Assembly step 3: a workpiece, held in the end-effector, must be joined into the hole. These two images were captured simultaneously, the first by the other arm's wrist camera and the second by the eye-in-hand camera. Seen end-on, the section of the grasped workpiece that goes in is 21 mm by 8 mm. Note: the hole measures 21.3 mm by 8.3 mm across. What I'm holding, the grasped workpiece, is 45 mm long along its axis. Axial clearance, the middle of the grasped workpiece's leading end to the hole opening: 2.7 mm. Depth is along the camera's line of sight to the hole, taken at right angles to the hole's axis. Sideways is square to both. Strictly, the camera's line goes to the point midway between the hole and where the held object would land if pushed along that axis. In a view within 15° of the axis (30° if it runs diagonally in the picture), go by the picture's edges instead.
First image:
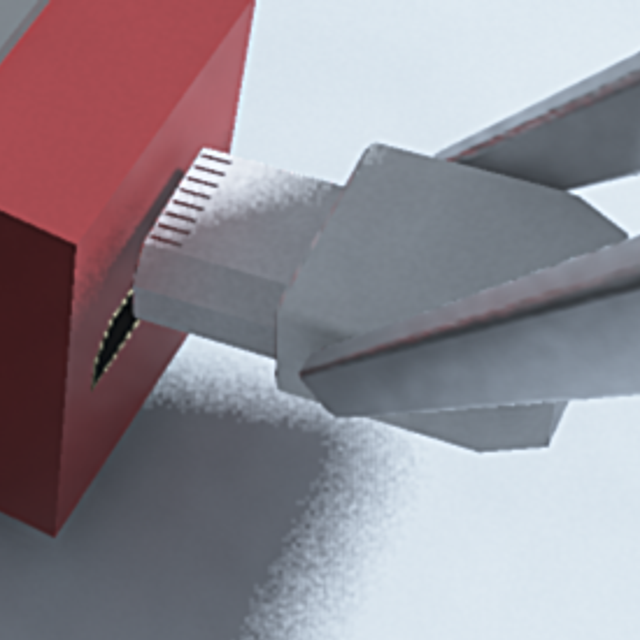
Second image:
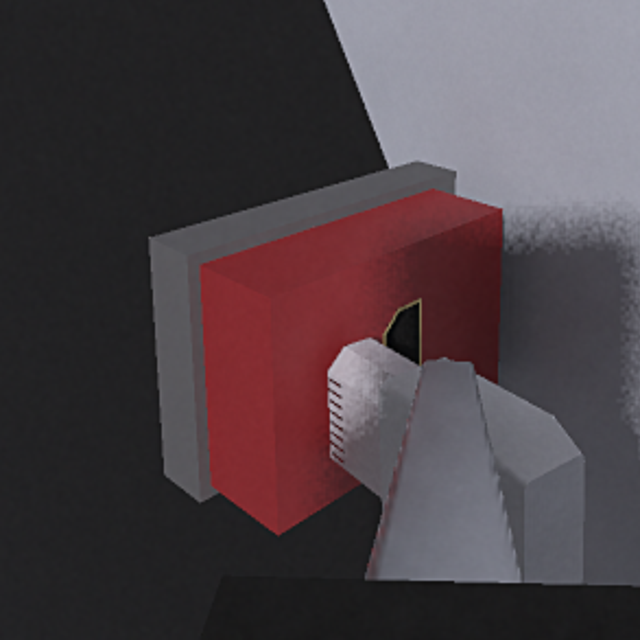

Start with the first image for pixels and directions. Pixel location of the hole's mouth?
[140, 297]
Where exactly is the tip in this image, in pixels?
[173, 221]
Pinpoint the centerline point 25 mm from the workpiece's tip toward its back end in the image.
[397, 285]
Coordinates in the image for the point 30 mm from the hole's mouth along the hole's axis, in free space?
[383, 408]
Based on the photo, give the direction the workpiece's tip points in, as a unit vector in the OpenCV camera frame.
[-0.89, -0.33, 0.33]
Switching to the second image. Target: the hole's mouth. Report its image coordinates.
[402, 366]
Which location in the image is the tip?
[350, 406]
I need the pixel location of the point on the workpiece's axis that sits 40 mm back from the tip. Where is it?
[527, 529]
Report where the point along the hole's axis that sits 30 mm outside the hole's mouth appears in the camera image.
[543, 434]
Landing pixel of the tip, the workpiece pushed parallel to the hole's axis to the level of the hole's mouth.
[338, 400]
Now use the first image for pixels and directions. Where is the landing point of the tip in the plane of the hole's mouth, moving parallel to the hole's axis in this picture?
[151, 211]
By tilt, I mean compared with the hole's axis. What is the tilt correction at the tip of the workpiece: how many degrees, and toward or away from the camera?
5° toward the camera
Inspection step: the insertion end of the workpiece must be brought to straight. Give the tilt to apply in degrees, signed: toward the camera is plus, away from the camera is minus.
5°
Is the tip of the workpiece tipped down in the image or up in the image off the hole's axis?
down
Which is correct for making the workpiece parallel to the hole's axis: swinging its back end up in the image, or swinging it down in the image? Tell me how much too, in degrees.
down, 7 degrees
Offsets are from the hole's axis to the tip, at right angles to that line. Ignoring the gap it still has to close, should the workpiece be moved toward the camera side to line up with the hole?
No
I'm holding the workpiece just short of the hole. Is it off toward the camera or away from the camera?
It's off toward the camera.
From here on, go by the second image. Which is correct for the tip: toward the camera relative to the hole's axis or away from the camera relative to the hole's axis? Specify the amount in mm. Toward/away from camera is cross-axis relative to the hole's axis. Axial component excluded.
toward, 11.2 mm
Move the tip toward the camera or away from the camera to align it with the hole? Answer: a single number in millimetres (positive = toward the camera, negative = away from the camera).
-11.2
